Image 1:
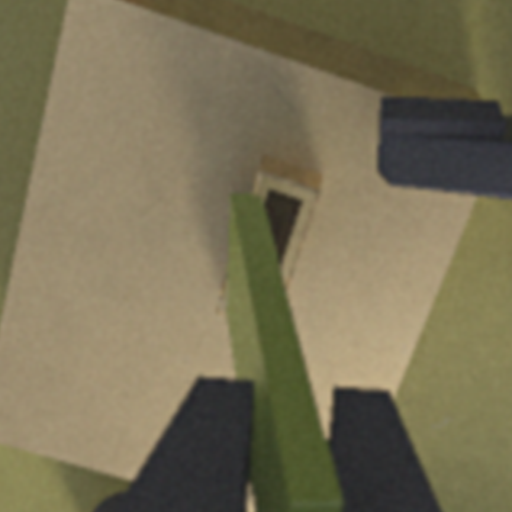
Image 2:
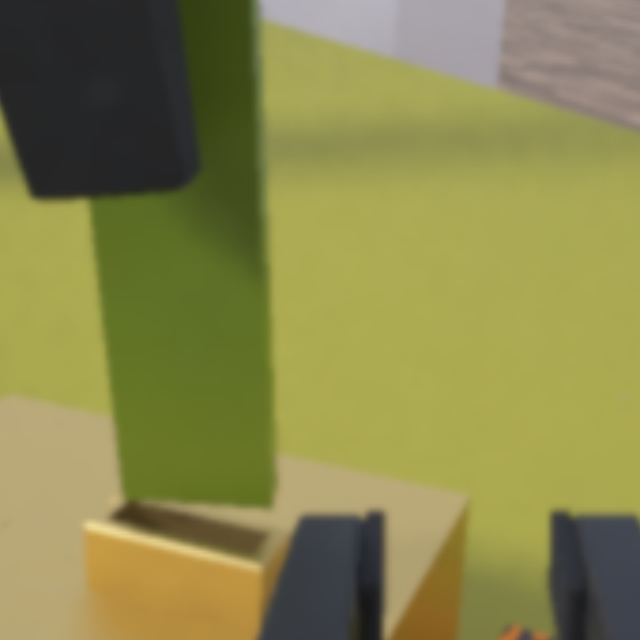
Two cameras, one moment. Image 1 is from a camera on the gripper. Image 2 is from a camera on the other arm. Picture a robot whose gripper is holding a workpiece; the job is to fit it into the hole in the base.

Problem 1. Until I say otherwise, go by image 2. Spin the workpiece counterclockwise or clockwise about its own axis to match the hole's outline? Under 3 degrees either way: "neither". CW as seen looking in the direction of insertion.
clockwise
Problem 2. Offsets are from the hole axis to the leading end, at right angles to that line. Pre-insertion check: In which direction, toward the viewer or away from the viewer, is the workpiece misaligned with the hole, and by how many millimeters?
Away from the viewer, 2.9 mm
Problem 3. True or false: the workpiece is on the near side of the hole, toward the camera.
False
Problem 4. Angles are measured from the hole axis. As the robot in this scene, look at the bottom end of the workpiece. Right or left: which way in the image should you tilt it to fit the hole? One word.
left
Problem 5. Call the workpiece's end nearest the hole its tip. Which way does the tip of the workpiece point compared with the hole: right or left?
Right
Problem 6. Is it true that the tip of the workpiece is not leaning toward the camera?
Yes
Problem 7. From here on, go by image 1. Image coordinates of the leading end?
[242, 254]
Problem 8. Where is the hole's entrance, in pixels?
[266, 255]
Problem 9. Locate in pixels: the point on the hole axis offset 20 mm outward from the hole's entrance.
[257, 312]
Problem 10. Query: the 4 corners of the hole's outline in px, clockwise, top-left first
[268, 188], [304, 199], [264, 317], [230, 307]
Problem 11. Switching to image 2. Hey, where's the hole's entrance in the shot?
[188, 526]
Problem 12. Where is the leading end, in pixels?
[201, 494]
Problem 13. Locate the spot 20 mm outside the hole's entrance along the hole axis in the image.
[188, 365]
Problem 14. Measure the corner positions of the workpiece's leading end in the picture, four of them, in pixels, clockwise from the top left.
[131, 478], [278, 488], [272, 511], [122, 500]
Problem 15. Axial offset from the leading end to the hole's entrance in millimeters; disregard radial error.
2.4 mm
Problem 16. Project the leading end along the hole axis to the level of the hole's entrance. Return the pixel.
[200, 512]
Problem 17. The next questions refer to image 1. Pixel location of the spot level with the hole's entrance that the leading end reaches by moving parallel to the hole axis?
[244, 248]
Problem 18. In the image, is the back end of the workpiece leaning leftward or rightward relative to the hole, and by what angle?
Rightward, 9°
